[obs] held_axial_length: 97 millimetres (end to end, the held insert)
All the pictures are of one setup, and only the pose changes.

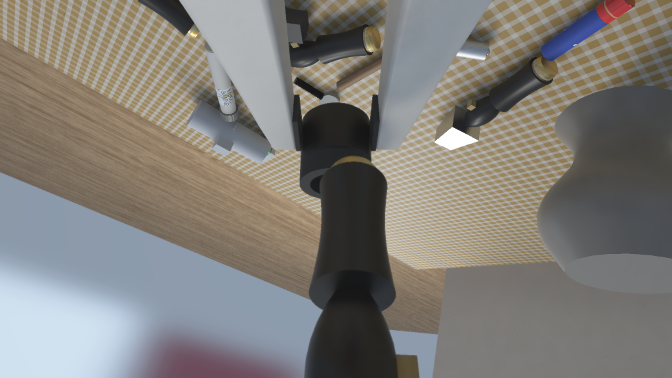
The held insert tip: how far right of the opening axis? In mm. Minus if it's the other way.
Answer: 5.2
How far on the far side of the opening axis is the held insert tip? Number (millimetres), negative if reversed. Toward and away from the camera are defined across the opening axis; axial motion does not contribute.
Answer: -13.4
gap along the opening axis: 3.1 mm

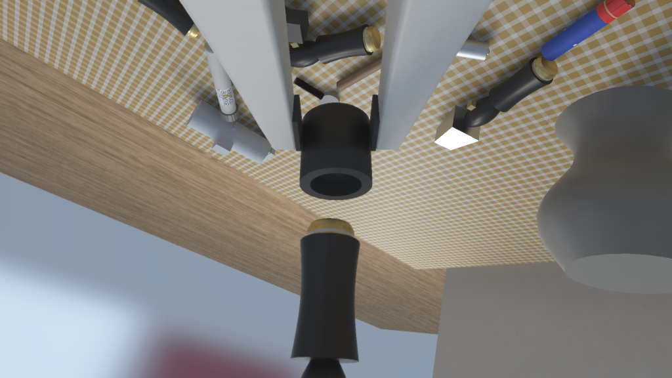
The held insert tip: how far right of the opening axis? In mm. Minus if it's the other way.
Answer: -1.5
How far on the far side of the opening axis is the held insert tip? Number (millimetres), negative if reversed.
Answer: 4.4
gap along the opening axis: 11.9 mm

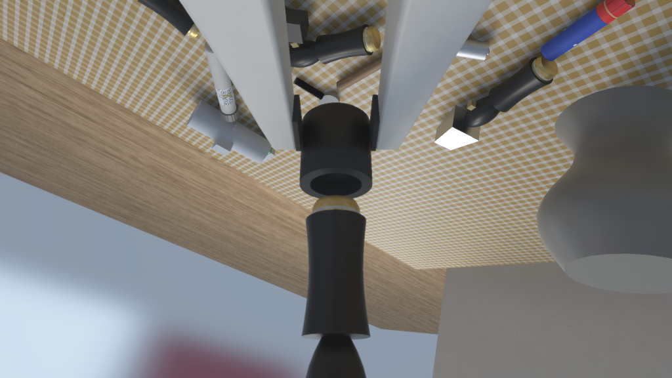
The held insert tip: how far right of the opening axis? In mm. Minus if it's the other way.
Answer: 0.0
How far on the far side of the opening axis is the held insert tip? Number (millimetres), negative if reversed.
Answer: 0.0
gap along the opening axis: 6.3 mm

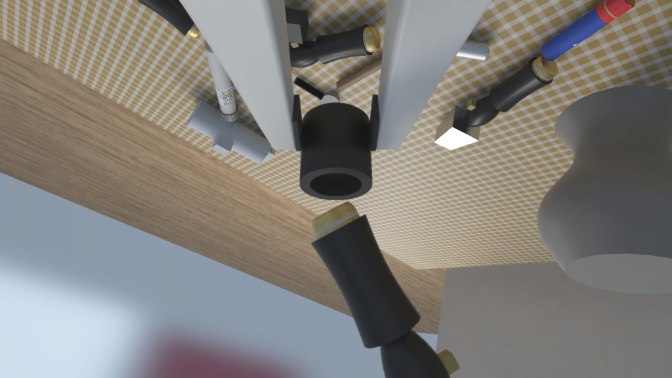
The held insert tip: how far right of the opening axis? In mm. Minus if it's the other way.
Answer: -2.0
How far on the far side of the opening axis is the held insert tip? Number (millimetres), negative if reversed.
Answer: -3.5
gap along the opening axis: 10.2 mm

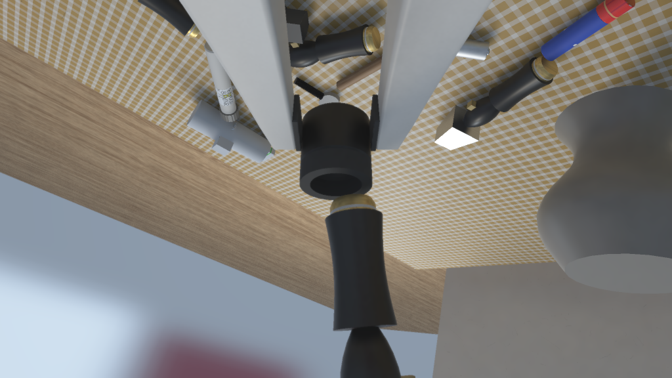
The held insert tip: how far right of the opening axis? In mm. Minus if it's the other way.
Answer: 5.0
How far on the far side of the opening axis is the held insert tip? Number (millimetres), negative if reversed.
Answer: 4.3
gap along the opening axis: 3.5 mm

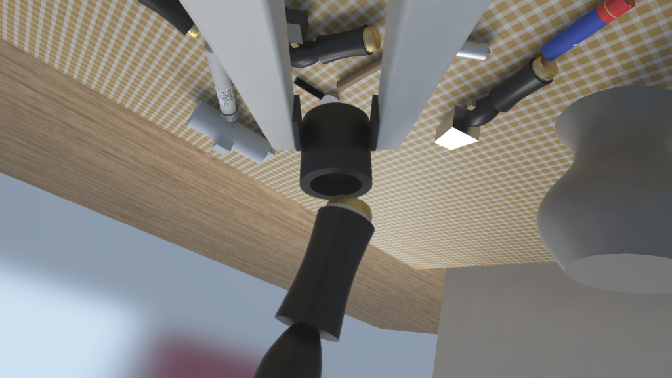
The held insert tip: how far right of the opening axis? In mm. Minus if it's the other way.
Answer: 4.7
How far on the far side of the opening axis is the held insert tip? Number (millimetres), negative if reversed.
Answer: 0.9
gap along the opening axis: 6.6 mm

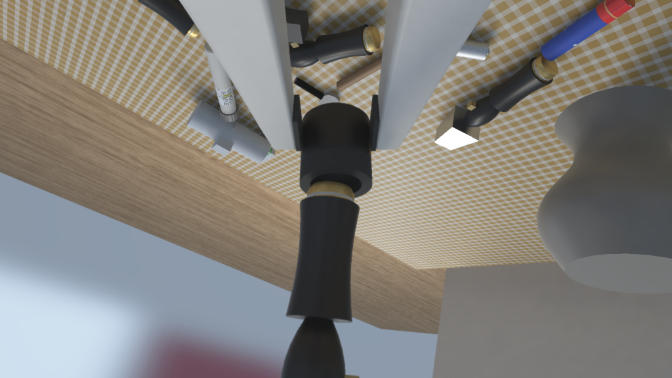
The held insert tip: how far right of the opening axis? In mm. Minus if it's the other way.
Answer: -1.4
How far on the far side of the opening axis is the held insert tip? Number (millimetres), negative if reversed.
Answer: -1.0
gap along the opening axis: 1.9 mm

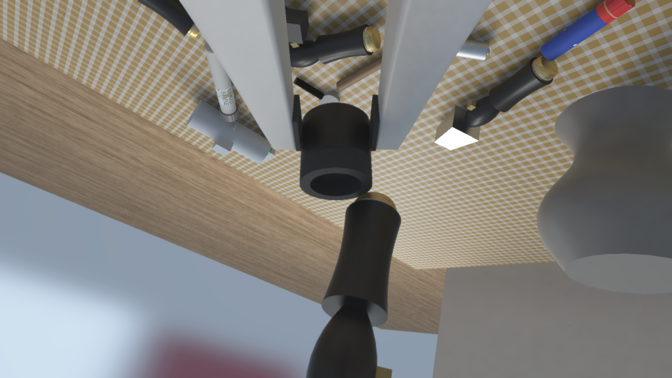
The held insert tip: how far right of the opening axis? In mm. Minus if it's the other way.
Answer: 12.6
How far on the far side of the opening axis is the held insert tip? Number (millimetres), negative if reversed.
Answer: 10.5
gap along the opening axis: 2.3 mm
